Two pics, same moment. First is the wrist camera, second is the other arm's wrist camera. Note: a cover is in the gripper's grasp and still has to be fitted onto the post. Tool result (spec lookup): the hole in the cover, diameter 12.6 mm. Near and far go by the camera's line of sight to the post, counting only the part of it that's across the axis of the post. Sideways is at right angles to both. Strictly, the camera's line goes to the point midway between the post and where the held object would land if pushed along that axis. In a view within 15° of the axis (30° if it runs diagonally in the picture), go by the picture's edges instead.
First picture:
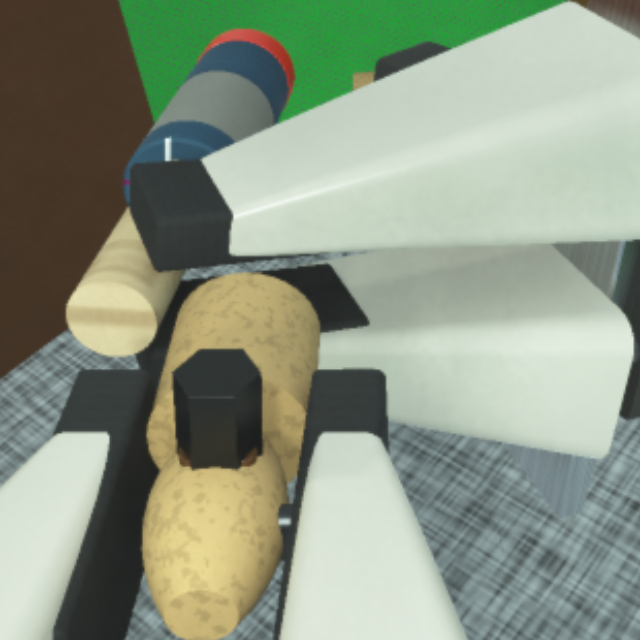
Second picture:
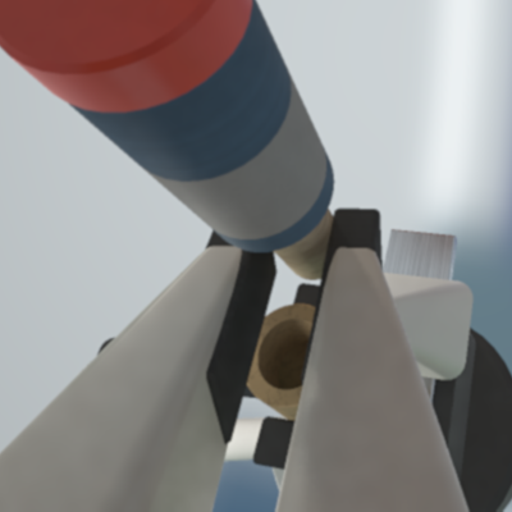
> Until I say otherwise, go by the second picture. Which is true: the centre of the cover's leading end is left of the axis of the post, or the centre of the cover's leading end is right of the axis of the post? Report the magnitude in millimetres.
3.4 mm left
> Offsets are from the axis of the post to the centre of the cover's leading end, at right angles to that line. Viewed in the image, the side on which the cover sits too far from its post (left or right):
Left
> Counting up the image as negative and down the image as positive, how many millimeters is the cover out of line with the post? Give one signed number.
+18.6 mm
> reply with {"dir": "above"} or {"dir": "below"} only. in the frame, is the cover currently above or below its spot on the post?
{"dir": "below"}
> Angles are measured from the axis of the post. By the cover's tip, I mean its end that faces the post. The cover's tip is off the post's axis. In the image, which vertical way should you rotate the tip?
Down
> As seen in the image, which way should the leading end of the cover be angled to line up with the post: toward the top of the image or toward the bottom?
bottom
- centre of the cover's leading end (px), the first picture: (248, 331)
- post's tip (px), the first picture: (111, 319)
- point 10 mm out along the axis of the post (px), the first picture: (85, 366)
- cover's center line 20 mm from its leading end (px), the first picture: (230, 439)
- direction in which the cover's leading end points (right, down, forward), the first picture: [-0.07, -0.44, 0.89]
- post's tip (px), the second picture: (316, 249)
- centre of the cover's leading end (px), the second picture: (291, 353)
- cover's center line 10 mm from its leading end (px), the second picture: (301, 364)
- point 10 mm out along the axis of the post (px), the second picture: (325, 261)
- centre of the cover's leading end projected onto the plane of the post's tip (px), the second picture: (287, 351)
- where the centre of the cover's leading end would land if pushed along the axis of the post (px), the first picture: (253, 317)
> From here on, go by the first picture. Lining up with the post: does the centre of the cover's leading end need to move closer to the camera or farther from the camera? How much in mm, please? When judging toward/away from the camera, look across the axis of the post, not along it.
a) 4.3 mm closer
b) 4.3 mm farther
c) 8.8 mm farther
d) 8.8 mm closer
c
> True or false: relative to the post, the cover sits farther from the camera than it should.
False
